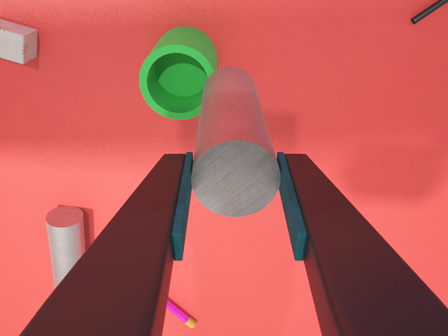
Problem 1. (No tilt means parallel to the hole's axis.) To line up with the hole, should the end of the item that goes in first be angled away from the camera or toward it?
toward
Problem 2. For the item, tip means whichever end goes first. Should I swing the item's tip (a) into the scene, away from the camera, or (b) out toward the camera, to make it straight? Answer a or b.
b
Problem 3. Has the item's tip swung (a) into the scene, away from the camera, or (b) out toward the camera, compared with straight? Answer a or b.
a
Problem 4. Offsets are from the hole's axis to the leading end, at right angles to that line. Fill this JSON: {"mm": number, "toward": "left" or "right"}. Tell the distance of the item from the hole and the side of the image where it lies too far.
{"mm": 27.0, "toward": "right"}
